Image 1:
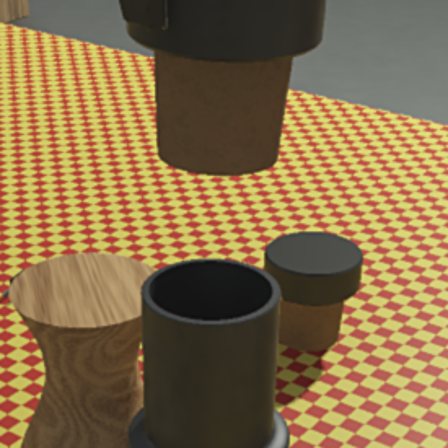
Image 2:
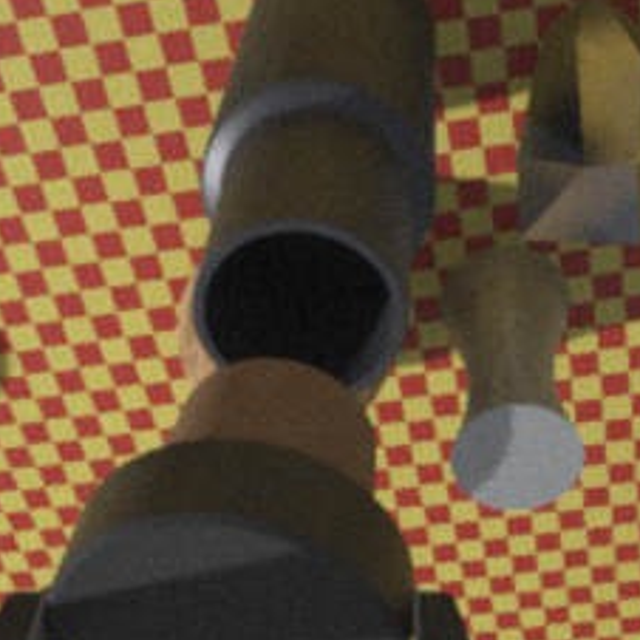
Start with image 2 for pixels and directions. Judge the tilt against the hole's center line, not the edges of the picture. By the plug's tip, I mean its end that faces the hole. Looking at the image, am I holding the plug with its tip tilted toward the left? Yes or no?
No

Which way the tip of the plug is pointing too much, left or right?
It points too much to the right.

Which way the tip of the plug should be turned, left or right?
It should be turned to the left.

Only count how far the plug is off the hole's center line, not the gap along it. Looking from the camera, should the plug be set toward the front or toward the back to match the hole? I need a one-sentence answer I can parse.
It should be set toward the back.

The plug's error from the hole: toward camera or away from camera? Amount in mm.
Toward camera, 1.6 mm.

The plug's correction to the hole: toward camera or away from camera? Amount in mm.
Away from camera, 1.6 mm.
